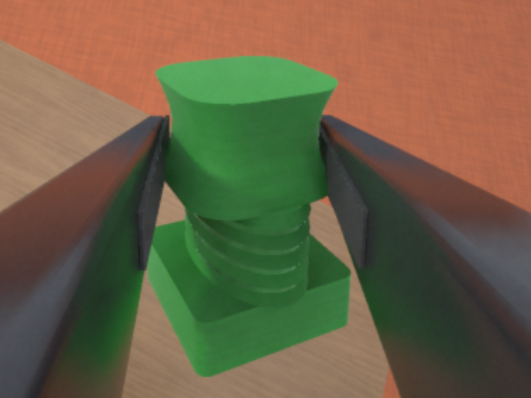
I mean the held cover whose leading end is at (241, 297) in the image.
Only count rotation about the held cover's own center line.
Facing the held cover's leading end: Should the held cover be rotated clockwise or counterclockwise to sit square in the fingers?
Counterclockwise
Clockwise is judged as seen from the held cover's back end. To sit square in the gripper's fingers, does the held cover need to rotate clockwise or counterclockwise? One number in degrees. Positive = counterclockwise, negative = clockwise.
-24
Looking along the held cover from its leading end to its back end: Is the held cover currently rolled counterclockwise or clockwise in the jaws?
Clockwise
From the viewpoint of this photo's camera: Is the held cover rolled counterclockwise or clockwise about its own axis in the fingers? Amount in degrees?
24 degrees counterclockwise
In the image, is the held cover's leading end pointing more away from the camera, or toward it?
Away
